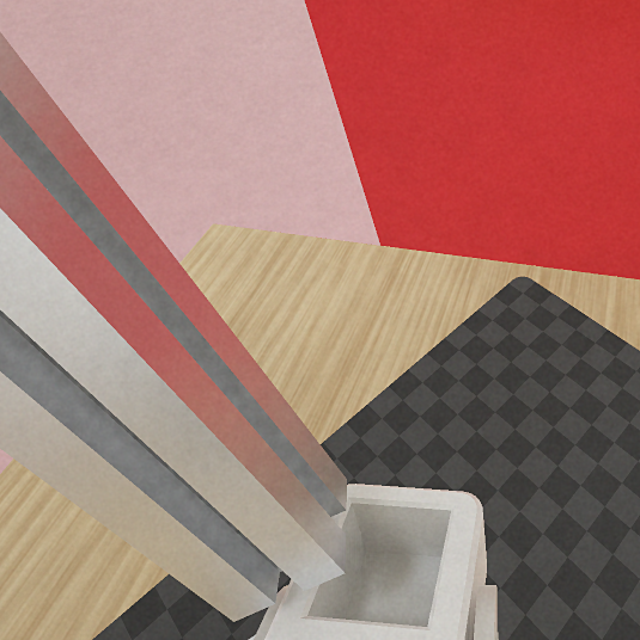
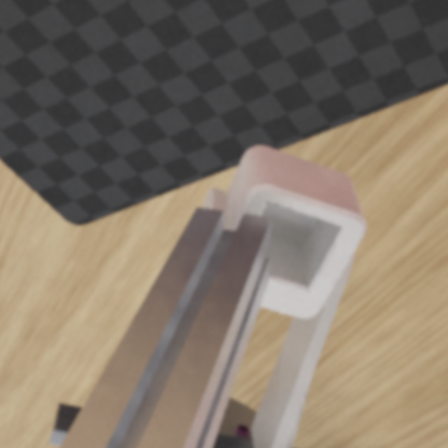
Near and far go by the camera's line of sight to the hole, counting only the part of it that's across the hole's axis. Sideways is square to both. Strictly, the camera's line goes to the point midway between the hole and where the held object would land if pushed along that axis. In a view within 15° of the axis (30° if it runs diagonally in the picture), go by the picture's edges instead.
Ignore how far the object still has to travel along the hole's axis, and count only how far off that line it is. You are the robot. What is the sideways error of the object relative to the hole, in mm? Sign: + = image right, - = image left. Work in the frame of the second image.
-15 mm
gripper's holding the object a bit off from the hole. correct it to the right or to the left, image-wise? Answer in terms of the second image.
to the right
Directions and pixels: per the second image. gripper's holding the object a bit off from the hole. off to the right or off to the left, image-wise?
to the left
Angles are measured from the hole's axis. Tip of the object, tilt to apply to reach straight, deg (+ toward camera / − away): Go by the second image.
4°
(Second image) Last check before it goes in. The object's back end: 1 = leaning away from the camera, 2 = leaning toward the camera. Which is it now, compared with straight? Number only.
2
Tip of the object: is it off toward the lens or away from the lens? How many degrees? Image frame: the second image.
Away from the lens, 4°
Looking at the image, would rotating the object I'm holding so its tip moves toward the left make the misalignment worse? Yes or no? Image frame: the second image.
No
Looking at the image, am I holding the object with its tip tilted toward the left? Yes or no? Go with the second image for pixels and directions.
No
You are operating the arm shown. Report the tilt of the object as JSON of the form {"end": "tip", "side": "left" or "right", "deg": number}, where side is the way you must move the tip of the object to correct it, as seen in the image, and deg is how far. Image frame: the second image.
{"end": "tip", "side": "left", "deg": 14}
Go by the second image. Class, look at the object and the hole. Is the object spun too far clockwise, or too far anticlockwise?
anticlockwise
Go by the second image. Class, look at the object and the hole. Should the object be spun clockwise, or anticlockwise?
clockwise
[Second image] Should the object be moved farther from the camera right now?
Yes
